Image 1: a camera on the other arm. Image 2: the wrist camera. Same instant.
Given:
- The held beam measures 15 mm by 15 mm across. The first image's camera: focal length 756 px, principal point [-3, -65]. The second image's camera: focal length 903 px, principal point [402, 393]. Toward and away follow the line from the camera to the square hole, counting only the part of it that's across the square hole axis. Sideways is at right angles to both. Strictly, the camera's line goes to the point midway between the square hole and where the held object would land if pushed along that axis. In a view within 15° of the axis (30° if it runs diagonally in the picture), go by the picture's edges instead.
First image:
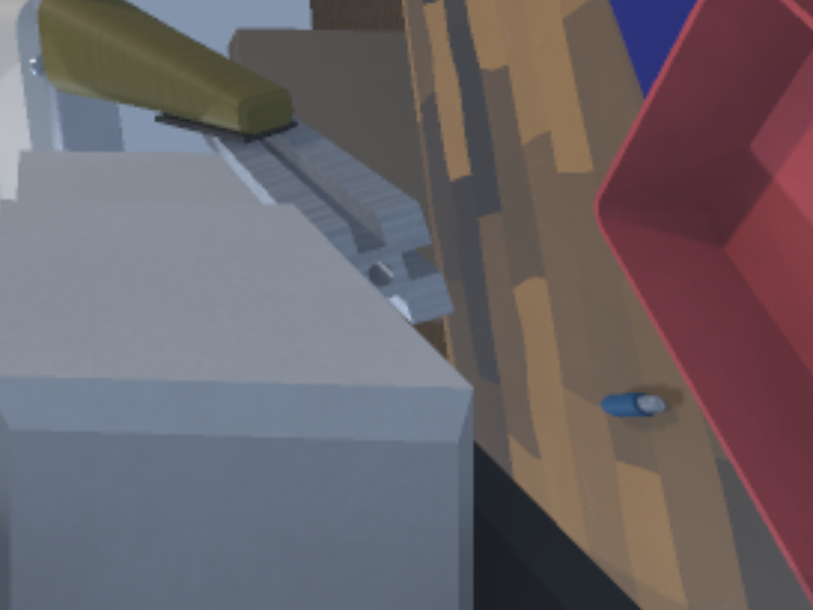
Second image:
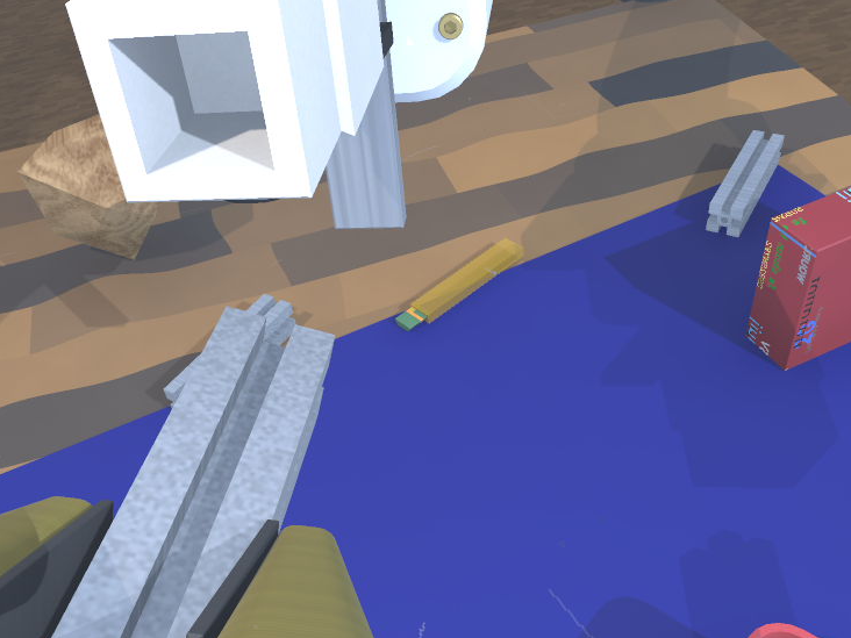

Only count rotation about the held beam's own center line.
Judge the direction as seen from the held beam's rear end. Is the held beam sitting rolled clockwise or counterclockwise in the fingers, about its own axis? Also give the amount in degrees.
clockwise, 10 degrees
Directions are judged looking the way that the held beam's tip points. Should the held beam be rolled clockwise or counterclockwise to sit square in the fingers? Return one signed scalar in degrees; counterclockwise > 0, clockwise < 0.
10
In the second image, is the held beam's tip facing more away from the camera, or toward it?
away
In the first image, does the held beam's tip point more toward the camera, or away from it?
toward
